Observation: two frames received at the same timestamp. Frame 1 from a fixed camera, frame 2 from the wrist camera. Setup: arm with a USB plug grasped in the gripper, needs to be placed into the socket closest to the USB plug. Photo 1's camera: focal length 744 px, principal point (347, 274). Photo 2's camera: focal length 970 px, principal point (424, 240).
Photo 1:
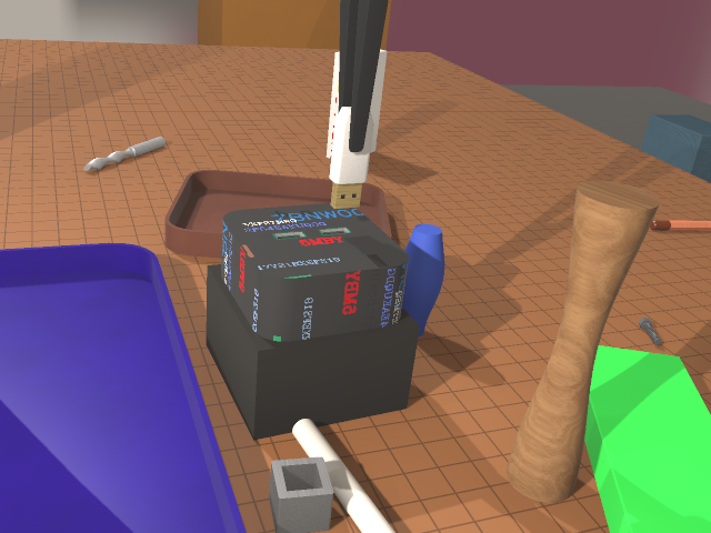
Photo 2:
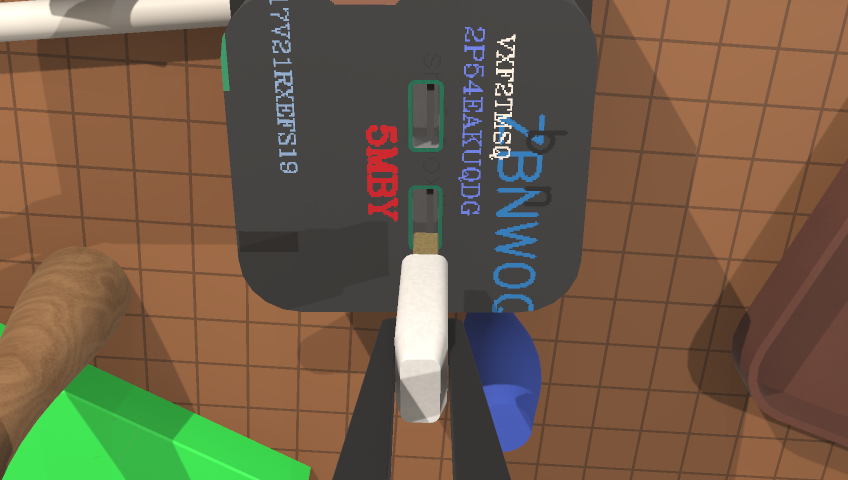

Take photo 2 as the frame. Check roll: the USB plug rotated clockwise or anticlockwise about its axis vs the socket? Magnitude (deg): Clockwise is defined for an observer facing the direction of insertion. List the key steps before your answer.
Across its tip, its midline runs from (414, 260) to (438, 261)
Matched to the socket, that would run from (414, 260) to (438, 261)
So it's rolled about 0°
=> 0°

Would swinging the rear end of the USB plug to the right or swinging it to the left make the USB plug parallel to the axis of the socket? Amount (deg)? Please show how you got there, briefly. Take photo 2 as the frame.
Tip at (426, 260)
30 mm back along its center line: (422, 345)
If it were straight, that would be at (426, 345)
The difference has a component of 4.3 px to the left
At about 6.22 px/mm, that's 4.3 / 6.22 = 0.7 mm
Its rear end leans asin(0.7 / 30) = 1° that way, so its tip points to the right
=> right, 1°

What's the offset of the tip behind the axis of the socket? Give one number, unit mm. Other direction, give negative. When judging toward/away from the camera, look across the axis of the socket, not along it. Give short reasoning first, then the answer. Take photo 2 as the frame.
Photo 2: tip at (426, 260), socket at (425, 218)
Photo 1: tip at (345, 206), socket at (335, 231)
Let g be the gap along the axis, d the offset away from photo 2's camera, and s the offset to the right in photo 2
s ≈ 0.1 mm
In photo 2 it looks 8.0 mm out along the axis: 0.41 g + 0.91 d = 8.0
In photo 1 it looks 11.0 mm out along the axis: 0.92 g + 0.17 d + 0.36 s = 11.0
Solving: g = 11.2 mm, d = 3.7 mm
=> 3.7
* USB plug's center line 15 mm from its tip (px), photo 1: (348, 173)
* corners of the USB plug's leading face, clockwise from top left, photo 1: (330, 205), (355, 203), (359, 207), (334, 209)
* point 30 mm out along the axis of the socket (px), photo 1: (341, 165)
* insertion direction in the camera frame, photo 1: [-0.10, 0.89, 0.45]
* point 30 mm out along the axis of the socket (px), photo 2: (425, 291)
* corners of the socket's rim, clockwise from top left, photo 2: (412, 189), (438, 189), (437, 247), (412, 247)
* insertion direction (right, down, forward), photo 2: [0.00, -0.43, 0.90]
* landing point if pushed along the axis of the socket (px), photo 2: (426, 235)
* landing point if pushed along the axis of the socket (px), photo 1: (342, 230)

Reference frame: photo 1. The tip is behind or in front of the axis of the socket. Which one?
behind

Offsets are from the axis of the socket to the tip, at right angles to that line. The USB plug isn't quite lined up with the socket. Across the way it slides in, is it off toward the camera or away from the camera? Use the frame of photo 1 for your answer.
away
